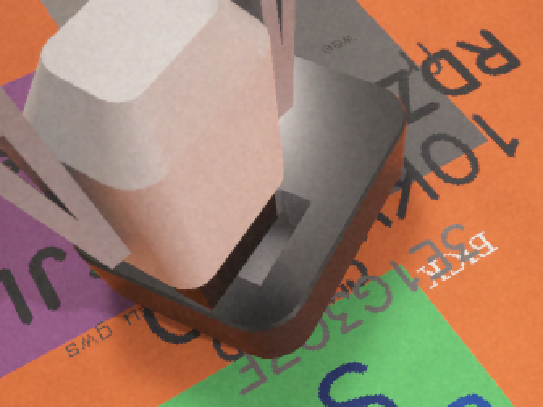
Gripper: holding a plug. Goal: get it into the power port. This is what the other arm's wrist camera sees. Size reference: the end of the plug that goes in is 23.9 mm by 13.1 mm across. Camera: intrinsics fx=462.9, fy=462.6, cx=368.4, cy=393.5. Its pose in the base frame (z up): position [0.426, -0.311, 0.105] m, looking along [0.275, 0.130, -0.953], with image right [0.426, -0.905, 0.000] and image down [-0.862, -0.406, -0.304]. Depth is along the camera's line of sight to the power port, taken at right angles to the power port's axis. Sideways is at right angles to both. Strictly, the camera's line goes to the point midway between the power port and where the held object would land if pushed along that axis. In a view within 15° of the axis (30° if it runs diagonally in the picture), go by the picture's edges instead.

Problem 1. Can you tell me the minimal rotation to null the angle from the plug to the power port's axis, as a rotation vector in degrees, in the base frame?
[-7, 0, 0]

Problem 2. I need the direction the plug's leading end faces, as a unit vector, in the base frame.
[0.00, 0.12, -0.99]
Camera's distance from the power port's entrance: 11.4 cm

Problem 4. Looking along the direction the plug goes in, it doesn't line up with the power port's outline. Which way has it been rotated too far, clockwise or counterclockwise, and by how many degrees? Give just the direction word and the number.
clockwise 3

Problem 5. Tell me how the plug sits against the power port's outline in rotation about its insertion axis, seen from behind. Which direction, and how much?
Clockwise, 3 degrees
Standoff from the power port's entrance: 11 mm

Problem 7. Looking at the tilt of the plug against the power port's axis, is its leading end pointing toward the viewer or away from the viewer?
Away

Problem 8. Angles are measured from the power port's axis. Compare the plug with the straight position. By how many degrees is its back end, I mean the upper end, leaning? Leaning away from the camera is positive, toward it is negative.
-5°
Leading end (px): (217, 247)
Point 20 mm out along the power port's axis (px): (236, 162)
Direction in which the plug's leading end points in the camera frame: [-0.10, 0.25, 0.96]

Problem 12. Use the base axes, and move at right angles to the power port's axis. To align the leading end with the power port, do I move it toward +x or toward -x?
+x
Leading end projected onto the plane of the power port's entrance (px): (232, 276)

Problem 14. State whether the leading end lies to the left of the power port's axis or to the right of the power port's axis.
Left

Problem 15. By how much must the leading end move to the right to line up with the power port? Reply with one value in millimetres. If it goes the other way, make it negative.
+10

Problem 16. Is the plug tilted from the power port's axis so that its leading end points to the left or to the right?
Left

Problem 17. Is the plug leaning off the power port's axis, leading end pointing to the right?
No

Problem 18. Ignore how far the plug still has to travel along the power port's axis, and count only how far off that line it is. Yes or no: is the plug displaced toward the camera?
Yes

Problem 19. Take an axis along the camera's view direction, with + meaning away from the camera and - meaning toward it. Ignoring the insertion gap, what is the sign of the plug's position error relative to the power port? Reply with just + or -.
-
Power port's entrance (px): (260, 231)
